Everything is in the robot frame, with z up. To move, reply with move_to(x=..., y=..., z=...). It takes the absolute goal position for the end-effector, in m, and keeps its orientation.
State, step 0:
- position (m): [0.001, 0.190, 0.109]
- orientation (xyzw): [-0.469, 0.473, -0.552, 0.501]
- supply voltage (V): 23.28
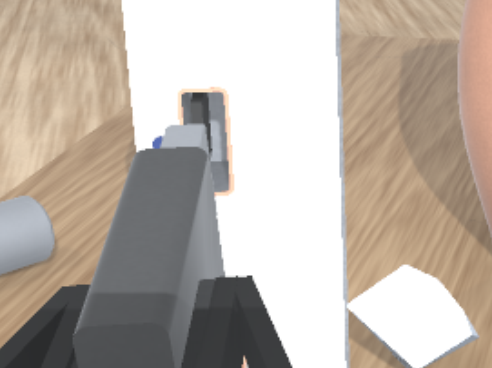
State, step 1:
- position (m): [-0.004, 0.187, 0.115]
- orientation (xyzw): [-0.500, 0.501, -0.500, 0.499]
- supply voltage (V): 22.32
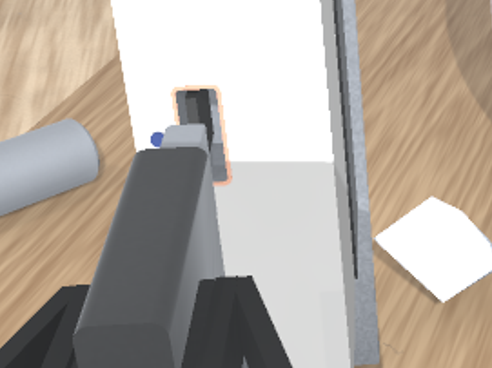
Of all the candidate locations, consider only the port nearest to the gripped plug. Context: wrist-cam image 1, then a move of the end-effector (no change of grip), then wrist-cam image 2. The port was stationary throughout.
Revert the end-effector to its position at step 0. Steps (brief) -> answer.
Now at [-0.004, 0.187, 0.115]
Move by [0.005, 0.003, -0.006]
x: -0.004 + 0.005 = 0.001
y: 0.187 + 0.003 = 0.190
z: 0.115 - 0.006 = 0.109
Final answer: move_to(x=0.001, y=0.190, z=0.109)
